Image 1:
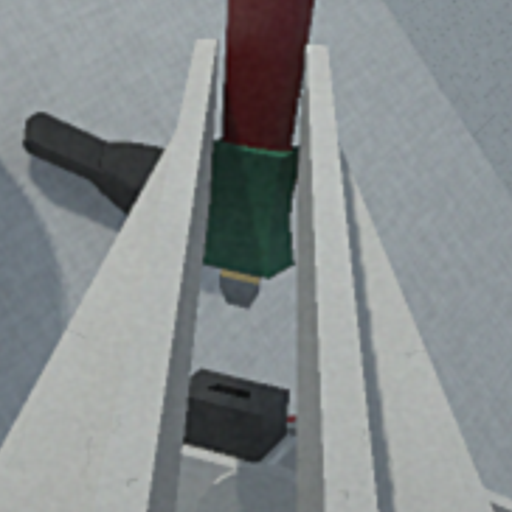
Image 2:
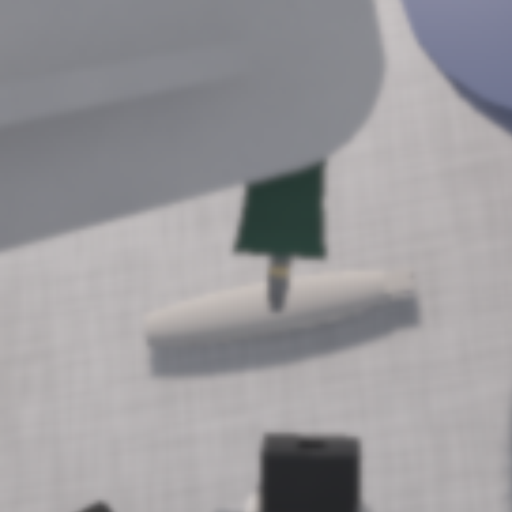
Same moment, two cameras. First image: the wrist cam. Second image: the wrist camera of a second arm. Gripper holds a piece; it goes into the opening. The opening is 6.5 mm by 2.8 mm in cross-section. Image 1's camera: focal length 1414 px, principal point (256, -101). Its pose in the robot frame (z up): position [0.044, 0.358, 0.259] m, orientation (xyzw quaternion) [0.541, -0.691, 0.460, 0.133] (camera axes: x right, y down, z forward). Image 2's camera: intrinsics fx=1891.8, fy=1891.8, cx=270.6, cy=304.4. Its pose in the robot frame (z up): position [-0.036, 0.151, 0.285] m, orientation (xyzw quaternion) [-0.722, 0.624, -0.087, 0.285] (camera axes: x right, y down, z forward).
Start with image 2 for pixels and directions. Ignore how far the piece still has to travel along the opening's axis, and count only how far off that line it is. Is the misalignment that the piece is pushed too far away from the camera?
No
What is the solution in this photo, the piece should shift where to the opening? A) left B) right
B
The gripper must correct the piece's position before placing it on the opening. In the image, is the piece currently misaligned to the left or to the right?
To the left
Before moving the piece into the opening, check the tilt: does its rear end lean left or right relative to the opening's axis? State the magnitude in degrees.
2 deg right
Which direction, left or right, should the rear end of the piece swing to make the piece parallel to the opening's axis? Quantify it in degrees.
2 deg left
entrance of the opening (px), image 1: (230, 390)
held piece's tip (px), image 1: (239, 305)
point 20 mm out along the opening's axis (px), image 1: (242, 251)
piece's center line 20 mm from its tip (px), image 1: (254, 161)
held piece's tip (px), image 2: (276, 310)
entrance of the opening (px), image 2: (311, 444)
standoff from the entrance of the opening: 13.9 mm
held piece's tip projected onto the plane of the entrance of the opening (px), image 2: (271, 445)
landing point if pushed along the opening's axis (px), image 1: (231, 404)
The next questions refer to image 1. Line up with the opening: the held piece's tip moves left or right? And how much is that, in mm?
0.2 mm left
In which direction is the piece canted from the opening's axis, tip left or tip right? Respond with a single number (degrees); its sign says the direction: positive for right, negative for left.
-1
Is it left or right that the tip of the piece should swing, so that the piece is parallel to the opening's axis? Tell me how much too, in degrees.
1 deg right
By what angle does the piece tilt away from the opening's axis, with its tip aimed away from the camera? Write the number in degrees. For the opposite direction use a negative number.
-2
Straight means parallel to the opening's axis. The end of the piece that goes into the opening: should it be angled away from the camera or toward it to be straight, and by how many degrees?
Away from the camera, 2°
